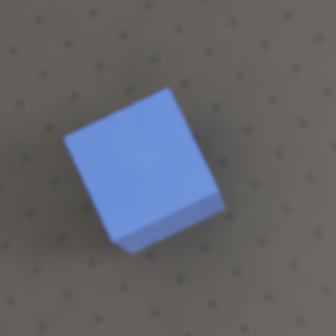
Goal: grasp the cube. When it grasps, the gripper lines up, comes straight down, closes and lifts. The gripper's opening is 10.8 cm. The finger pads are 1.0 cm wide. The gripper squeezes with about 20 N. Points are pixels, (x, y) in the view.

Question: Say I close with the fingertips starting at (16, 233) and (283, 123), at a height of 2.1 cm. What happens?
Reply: It's held firmly, and lifts cleanly.
